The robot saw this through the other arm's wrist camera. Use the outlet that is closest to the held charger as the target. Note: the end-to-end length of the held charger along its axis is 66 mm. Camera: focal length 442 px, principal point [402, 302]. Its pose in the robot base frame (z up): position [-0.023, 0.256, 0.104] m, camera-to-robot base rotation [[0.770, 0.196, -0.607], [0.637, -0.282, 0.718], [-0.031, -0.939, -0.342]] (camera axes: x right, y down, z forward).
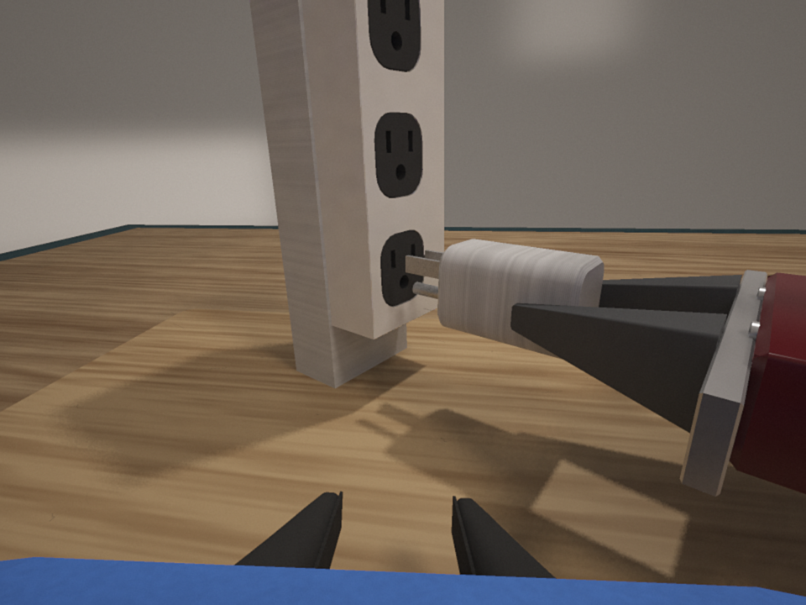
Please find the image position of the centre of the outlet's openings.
[403, 268]

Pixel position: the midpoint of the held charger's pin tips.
[415, 273]

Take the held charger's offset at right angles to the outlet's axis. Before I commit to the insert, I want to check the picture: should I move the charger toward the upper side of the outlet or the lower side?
Move it toward the upper side in the picture.

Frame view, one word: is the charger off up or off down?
down

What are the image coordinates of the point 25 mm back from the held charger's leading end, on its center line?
[471, 284]

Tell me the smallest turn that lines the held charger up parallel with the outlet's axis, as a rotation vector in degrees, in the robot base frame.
[0, -1, -2]

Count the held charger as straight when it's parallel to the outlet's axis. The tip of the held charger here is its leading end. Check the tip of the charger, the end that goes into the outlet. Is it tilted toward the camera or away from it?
Toward the camera

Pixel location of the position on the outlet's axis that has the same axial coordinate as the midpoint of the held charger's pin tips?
[421, 271]

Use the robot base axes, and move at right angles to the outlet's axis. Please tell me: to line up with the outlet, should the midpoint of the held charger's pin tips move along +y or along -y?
+y

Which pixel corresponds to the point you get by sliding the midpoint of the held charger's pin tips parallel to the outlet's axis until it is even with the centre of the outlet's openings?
[397, 269]

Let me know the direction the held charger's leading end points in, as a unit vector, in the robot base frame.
[-1.00, -0.04, 0.02]

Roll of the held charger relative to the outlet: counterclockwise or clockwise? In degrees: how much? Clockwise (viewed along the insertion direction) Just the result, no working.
Clockwise, 2°

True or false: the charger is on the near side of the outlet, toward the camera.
True
